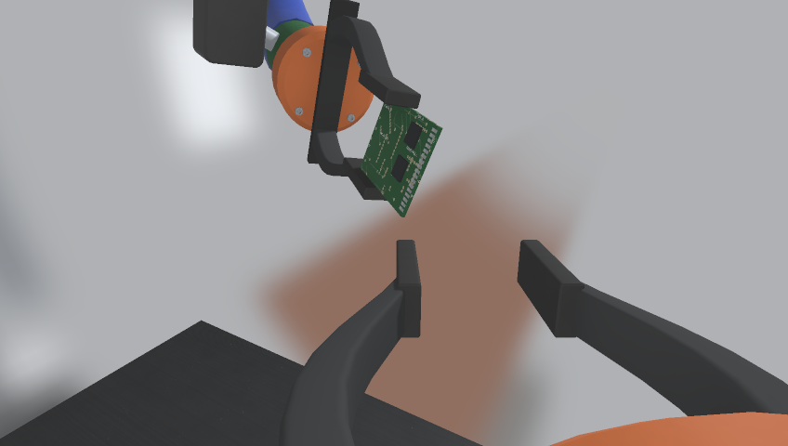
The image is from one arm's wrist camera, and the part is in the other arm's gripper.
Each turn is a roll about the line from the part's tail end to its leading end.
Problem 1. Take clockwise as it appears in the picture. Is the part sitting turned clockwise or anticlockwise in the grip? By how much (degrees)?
Clockwise, 9.4°
